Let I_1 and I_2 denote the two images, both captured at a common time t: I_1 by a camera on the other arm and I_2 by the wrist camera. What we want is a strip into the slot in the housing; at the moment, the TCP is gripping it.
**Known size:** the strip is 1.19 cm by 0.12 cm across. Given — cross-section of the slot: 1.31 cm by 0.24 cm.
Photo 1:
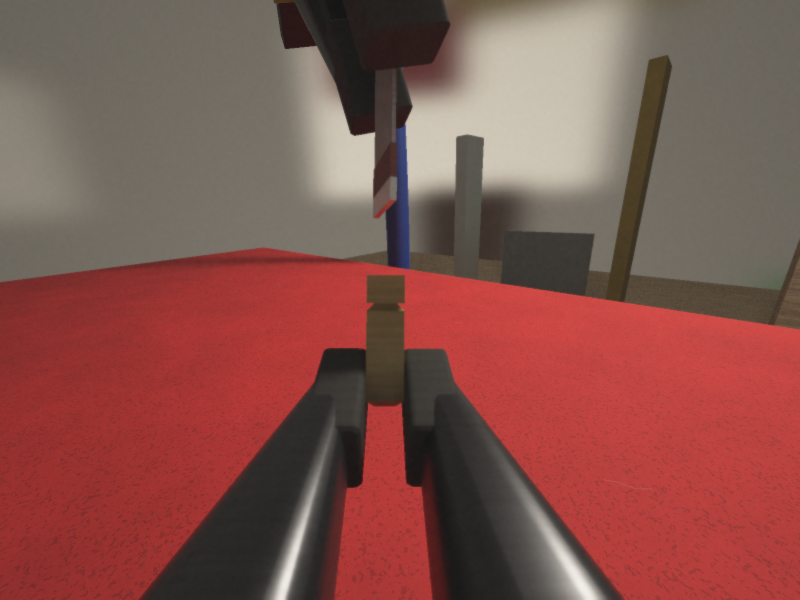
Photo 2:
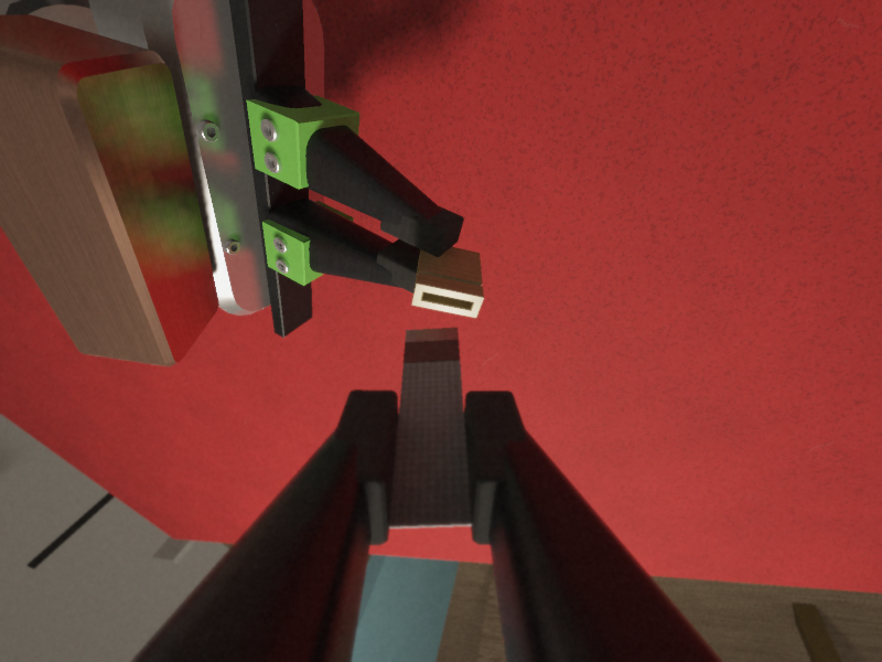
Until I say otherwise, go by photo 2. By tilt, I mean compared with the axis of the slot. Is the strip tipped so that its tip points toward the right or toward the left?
Its tip points toward the left.
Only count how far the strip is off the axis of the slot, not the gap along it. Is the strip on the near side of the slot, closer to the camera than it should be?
Yes
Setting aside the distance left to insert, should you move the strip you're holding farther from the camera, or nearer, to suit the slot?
Farther
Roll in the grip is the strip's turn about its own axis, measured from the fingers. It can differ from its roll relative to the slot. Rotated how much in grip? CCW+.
+5.2°
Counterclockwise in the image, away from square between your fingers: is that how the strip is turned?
Yes
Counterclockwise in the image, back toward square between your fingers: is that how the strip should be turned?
No
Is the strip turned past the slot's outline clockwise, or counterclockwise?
counterclockwise
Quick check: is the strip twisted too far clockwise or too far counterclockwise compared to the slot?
counterclockwise
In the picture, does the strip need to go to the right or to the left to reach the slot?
It needs to go to the right.
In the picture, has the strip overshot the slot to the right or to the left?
It has overshot to the left.
